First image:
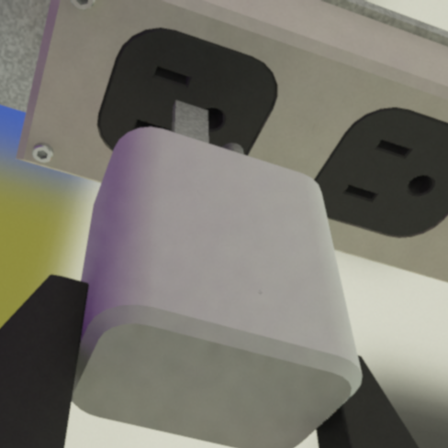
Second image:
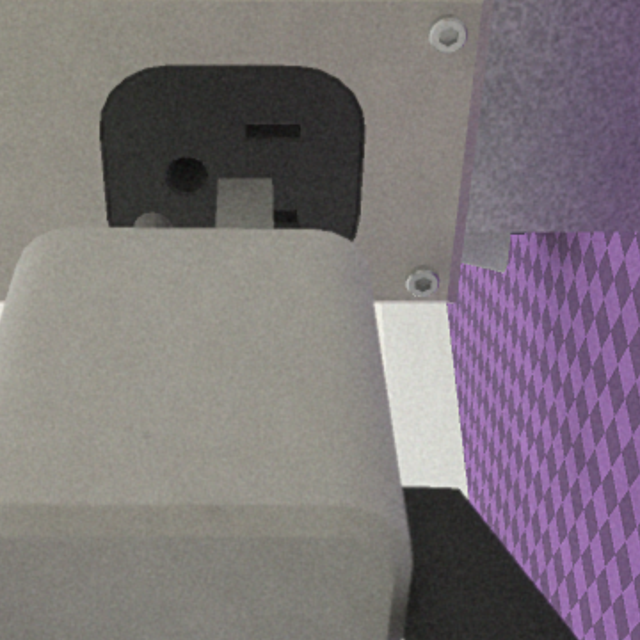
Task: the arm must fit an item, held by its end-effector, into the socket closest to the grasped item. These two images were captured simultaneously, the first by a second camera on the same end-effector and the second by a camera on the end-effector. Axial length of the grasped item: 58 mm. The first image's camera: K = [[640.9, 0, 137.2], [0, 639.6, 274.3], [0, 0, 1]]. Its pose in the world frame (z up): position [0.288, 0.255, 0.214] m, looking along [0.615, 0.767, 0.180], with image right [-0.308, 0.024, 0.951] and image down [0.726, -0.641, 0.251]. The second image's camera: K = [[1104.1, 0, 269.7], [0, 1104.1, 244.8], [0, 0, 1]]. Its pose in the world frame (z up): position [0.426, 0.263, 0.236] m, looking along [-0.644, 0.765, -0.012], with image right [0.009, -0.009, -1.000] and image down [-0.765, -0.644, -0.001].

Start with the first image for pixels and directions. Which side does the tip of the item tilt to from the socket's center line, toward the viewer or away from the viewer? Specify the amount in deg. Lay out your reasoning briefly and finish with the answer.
If it were straight, the item would be seen about 34° from end-on
It's seen about 34° from end-on
Its rear end leans 34 - 34 = 0°
So: 0°
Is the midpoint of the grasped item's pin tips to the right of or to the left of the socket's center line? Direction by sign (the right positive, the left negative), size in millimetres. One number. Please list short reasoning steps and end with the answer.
Tip at [203, 142], socket at [184, 111]
Gap along the axis ≈ 10.8 mm
Pushed straight in, it lands at [202, 112]
Its miss has a component of 17.5 px to the right
Scale that way ≈ 4.9 px/mm
Offset = 17.5 / 4.9 = 3.6 mm
So: 3.6
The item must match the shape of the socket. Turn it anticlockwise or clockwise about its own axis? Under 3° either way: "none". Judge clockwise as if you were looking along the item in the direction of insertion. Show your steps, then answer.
Across its tip, its midline runs from [163, 130] to [241, 155]
Matched to the socket, that would run from [163, 130] to [242, 154]
So it's rolled about 1° clockwise
So: none
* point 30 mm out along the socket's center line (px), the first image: [183, 204]
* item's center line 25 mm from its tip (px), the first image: [204, 229]
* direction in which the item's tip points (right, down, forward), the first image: [0.06, -0.72, 0.69]
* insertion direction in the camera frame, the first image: [0.06, -0.72, 0.69]
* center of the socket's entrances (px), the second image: [233, 176]
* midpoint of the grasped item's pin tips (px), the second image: [202, 227]
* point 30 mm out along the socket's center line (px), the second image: [227, 319]
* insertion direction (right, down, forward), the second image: [-0.01, -0.55, 0.83]
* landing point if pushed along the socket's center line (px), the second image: [206, 182]
